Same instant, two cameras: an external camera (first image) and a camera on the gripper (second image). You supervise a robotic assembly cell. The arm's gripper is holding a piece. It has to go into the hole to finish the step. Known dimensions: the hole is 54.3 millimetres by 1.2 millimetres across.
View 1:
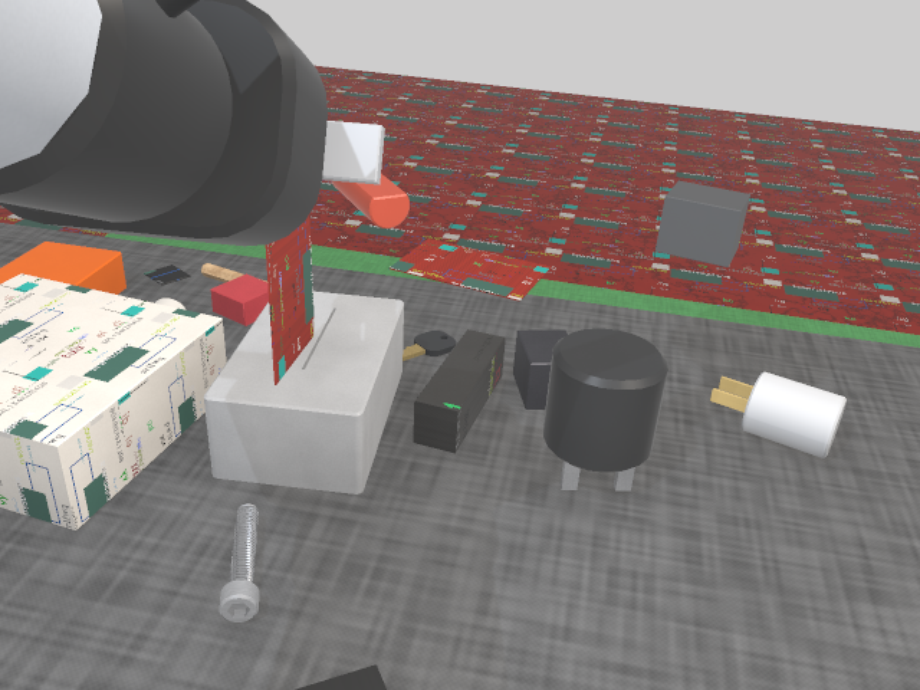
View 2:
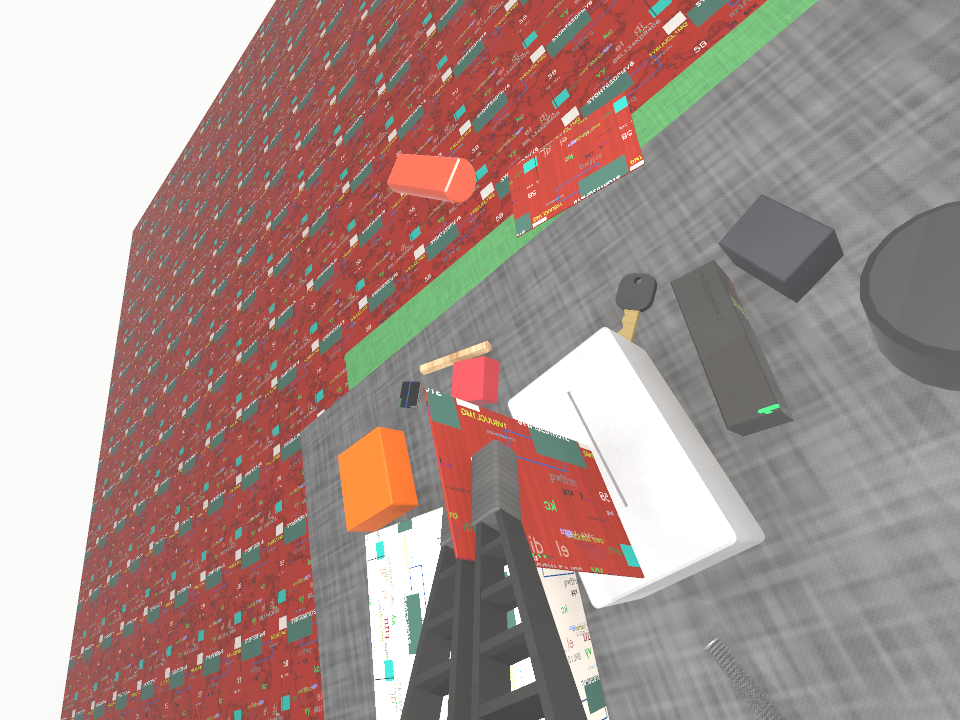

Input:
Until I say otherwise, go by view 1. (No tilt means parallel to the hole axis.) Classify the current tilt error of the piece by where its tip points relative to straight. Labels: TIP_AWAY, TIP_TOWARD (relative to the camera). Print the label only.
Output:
TIP_TOWARD

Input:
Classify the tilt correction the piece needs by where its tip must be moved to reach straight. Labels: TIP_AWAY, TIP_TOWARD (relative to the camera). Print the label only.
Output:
TIP_AWAY

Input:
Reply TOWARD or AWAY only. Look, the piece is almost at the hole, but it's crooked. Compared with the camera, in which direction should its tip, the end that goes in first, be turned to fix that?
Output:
AWAY

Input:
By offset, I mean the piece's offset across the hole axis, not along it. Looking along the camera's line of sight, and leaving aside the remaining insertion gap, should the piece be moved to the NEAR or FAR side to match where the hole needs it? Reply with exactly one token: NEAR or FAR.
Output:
FAR

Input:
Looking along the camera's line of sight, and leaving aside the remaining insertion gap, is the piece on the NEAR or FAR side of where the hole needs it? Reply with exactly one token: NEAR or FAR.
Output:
NEAR

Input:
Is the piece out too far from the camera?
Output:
No

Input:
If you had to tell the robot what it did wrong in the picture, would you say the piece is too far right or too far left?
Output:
I'd say it's too far left.

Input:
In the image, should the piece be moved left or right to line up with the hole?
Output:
Right
